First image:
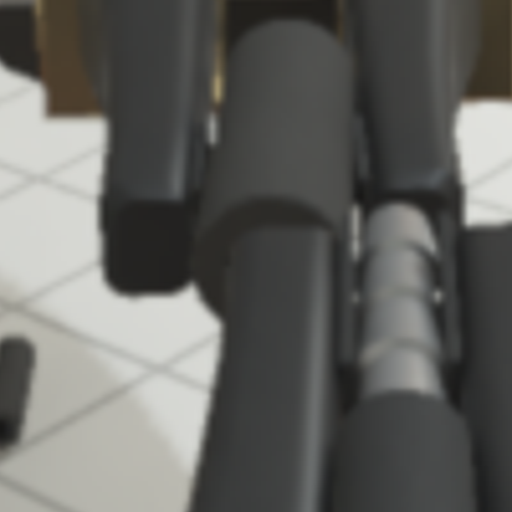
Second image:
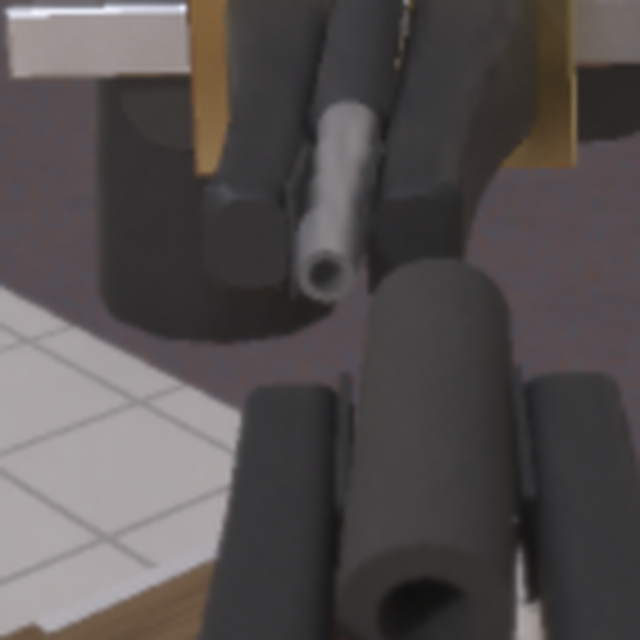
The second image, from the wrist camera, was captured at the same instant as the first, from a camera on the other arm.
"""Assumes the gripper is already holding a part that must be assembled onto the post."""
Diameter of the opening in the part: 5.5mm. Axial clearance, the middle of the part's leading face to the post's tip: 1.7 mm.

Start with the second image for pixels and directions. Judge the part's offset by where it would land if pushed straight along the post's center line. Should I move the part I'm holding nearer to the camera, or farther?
I should move it nearer.

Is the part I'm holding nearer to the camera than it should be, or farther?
It's farther than it should be.

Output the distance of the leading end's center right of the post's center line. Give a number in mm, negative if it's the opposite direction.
+8.0

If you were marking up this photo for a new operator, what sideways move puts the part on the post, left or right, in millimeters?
Left, 8.0 mm

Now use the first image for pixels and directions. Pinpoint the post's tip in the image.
(396, 235)

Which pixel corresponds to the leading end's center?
(270, 269)

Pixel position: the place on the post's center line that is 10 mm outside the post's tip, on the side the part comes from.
(394, 174)

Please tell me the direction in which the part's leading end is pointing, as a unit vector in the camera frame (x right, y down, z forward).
[0.00, 0.26, -0.97]

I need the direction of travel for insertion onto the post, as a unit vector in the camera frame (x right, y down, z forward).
[0.00, 0.26, -0.97]

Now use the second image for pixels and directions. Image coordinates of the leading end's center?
(439, 320)

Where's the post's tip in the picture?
(326, 275)

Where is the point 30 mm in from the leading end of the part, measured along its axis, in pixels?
(428, 570)

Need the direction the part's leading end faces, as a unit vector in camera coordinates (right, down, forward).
[0.03, -0.36, 0.93]

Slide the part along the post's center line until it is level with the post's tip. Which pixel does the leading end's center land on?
(439, 309)

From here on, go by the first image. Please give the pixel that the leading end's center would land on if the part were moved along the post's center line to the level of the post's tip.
(269, 281)
